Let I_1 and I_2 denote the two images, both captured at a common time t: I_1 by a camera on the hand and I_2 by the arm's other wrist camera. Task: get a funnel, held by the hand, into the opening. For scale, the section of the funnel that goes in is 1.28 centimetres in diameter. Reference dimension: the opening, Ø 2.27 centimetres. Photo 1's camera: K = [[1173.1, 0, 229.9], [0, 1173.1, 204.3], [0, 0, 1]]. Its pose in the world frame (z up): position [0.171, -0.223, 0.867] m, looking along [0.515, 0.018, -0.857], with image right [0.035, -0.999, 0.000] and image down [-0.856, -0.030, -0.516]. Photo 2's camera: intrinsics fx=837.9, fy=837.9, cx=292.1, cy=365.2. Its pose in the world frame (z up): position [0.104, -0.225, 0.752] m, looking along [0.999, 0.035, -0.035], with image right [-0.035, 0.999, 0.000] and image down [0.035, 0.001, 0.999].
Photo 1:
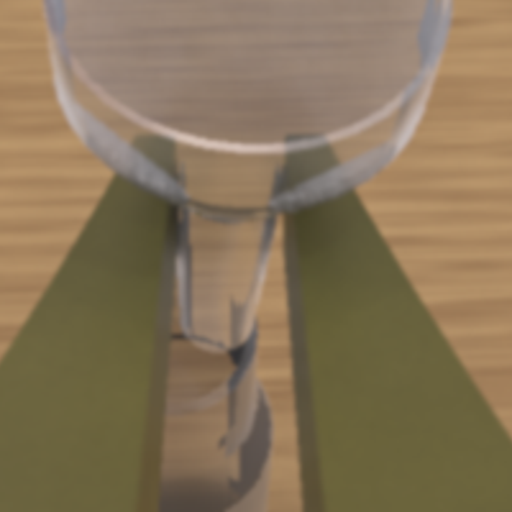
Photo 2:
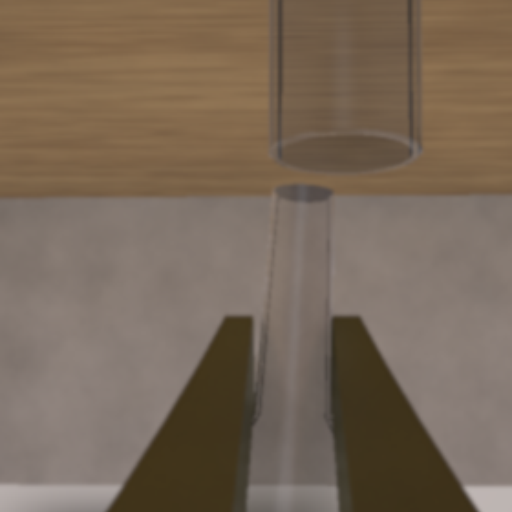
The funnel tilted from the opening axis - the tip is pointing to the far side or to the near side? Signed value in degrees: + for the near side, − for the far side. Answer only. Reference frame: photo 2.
0
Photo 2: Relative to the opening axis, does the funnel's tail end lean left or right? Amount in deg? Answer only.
left, 3 degrees
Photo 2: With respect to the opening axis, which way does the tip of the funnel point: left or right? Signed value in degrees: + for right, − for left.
+3
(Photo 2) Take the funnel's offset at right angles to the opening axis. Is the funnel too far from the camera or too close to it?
Too close to the camera, by 1.2 mm.
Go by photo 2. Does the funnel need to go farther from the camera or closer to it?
Farther from the camera, by 1.2 mm.
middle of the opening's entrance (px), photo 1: (169, 331)
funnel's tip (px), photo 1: (216, 318)
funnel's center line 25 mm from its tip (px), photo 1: (225, 229)
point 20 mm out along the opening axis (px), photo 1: (162, 266)
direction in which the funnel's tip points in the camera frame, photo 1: [-0.05, 0.52, 0.85]
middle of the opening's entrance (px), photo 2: (345, 155)
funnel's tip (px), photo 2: (303, 191)
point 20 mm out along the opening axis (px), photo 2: (345, 273)
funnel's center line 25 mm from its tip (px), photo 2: (296, 341)
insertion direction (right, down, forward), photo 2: [0.00, -1.00, 0.03]
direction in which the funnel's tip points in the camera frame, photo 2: [0.05, -1.00, 0.03]
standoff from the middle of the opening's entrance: 6.4 mm
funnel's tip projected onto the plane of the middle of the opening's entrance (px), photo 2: (303, 153)
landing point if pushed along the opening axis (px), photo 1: (217, 337)
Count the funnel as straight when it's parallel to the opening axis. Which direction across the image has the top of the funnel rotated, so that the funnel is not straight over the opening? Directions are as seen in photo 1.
Right
